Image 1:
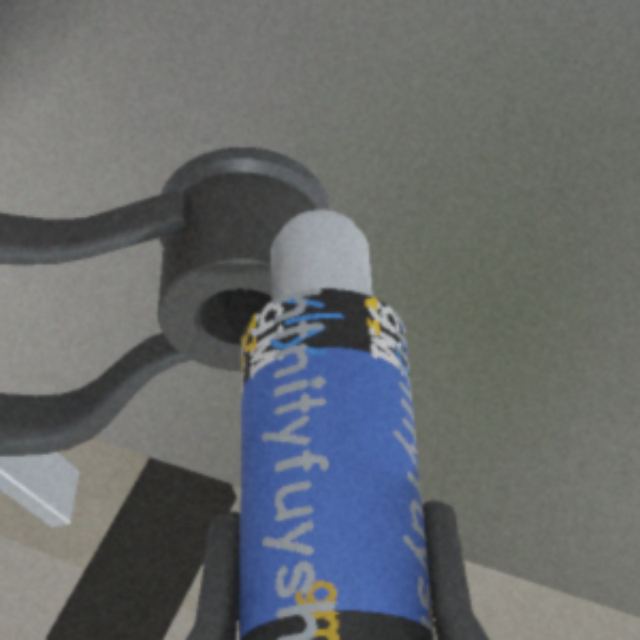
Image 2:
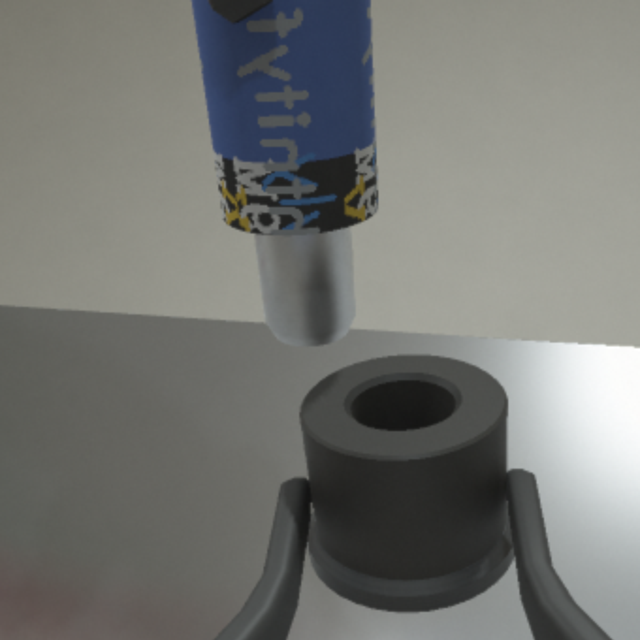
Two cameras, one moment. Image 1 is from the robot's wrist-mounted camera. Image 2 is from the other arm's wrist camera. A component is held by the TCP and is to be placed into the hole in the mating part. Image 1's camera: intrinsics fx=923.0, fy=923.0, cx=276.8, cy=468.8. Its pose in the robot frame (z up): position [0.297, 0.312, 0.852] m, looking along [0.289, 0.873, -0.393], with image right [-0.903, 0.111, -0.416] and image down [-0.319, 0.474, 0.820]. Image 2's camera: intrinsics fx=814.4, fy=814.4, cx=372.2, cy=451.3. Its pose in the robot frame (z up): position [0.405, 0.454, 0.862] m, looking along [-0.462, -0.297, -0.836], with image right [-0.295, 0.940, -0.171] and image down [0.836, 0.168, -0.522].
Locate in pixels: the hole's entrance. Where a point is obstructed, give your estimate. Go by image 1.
[242, 321]

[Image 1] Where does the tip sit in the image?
[319, 239]

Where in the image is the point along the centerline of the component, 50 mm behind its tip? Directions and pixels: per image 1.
[333, 579]

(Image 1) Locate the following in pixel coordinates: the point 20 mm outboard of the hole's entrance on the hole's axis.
[240, 428]

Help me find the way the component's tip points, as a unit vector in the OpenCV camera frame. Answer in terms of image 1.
[-0.01, -0.87, 0.49]

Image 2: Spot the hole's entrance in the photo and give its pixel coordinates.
[402, 399]

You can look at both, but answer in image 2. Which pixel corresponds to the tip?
[311, 330]

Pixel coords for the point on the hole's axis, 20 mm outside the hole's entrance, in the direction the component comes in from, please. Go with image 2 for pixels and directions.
[392, 246]

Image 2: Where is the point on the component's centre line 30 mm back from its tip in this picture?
[291, 110]

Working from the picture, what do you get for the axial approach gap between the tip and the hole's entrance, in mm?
2.1 mm

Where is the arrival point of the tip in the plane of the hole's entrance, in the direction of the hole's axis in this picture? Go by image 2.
[313, 343]

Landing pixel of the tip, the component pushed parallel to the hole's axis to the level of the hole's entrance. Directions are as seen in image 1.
[318, 228]

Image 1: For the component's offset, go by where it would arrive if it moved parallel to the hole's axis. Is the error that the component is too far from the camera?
No

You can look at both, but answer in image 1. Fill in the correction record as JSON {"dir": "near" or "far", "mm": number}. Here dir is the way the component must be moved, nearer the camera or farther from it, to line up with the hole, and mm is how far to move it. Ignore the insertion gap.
{"dir": "far", "mm": 19.4}

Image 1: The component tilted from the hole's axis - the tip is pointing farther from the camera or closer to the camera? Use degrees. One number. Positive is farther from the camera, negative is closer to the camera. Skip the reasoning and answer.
-2

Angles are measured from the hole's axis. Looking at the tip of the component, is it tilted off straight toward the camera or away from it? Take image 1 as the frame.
Toward

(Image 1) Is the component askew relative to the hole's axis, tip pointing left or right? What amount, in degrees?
0°

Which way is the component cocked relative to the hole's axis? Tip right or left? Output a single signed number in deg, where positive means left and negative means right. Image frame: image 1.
0

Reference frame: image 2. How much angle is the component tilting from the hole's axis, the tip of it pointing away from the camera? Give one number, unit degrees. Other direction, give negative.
1
